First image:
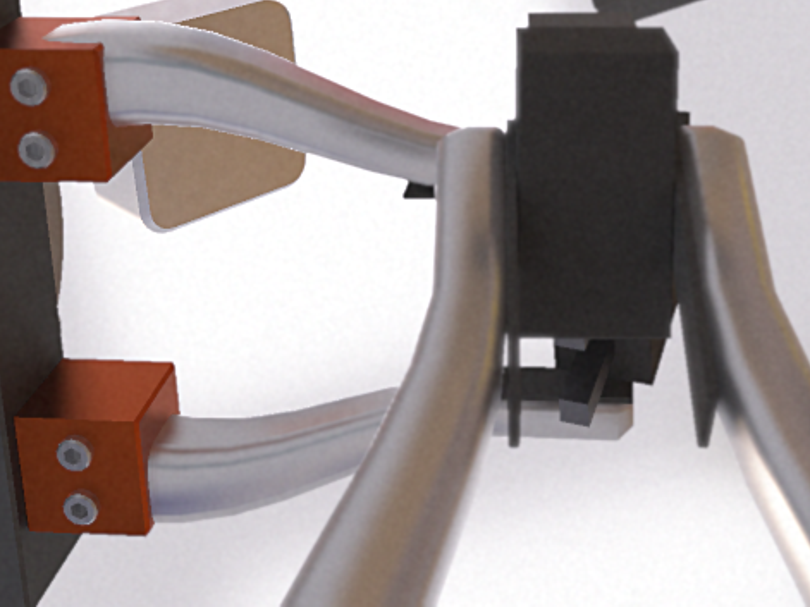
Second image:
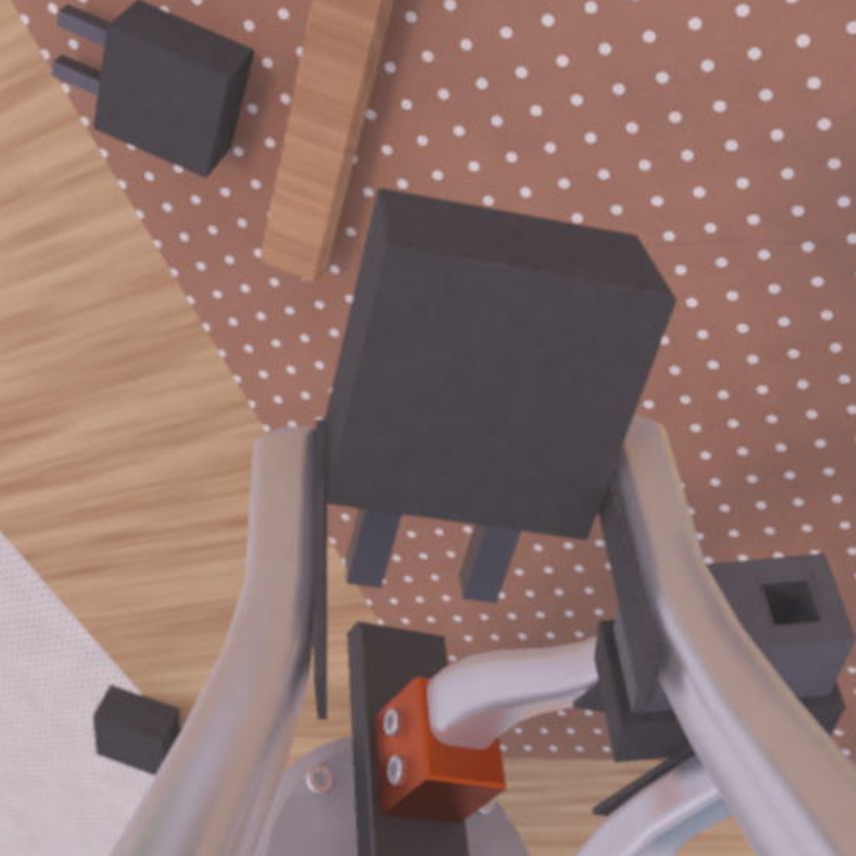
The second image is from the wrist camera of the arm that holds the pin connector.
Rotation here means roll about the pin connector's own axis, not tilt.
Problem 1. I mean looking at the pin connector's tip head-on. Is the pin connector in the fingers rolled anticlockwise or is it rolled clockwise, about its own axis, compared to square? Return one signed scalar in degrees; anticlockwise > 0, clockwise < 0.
-1.6

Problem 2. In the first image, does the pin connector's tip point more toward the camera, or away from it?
toward

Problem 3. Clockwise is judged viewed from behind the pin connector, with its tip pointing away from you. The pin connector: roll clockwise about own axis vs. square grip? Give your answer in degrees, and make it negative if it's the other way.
-1.6
